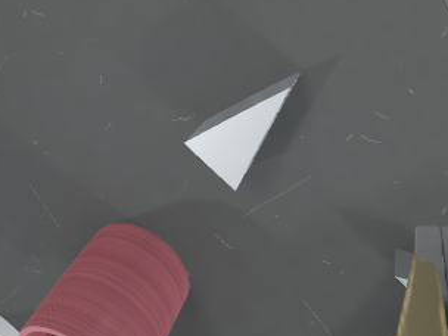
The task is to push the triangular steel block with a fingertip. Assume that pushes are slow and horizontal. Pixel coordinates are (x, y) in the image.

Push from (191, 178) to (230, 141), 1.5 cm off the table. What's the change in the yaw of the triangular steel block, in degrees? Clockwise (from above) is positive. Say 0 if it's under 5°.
0
